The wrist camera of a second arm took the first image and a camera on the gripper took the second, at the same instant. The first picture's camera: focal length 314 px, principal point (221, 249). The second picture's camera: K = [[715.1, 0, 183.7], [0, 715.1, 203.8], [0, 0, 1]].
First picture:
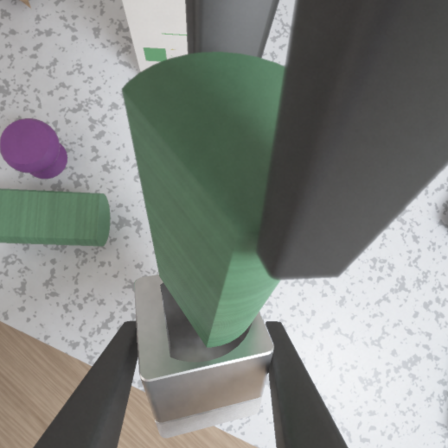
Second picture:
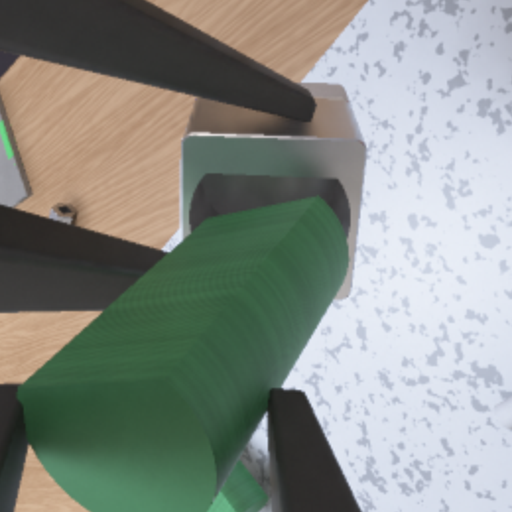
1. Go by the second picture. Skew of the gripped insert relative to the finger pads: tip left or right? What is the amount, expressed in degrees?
Right, 25 deg

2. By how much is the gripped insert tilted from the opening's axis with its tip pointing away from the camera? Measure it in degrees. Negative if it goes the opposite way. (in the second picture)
1

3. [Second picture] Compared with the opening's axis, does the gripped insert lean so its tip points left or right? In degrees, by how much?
Right, 21 deg

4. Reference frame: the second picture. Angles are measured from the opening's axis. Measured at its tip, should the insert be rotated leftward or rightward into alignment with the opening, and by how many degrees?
Leftward, 21°

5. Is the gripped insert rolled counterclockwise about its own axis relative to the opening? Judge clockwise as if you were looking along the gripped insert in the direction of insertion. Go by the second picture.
Yes

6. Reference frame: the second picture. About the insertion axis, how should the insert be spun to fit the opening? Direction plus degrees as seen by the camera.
CW 23°

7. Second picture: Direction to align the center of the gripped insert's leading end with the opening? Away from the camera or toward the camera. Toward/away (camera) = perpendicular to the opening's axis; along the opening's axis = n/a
Toward

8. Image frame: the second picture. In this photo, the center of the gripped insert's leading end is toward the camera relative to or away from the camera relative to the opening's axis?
Away

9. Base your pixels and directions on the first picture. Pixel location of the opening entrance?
(197, 310)

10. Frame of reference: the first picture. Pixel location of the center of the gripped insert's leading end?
(207, 294)

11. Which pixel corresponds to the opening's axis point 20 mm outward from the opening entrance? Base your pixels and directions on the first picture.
(195, 267)

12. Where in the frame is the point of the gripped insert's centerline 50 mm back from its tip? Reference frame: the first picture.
(222, 197)

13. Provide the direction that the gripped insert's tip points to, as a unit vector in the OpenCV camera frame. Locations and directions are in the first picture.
[-0.10, 0.47, 0.88]

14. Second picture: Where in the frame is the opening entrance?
(268, 220)

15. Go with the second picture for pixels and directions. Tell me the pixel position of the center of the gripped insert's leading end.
(273, 247)

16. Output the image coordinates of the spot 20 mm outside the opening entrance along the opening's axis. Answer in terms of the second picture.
(268, 265)

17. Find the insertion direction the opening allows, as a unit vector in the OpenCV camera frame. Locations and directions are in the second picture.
[0.11, -0.41, 0.91]

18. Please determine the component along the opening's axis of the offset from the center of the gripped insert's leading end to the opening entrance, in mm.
5.9 mm

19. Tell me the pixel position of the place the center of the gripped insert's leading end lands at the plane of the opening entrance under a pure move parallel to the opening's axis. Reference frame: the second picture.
(273, 234)

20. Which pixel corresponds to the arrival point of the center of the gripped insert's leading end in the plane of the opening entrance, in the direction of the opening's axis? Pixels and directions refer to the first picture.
(207, 305)

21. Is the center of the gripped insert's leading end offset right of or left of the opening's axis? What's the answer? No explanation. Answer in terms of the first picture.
Right

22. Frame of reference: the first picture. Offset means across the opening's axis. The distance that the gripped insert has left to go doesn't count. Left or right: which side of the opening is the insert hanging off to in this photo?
right
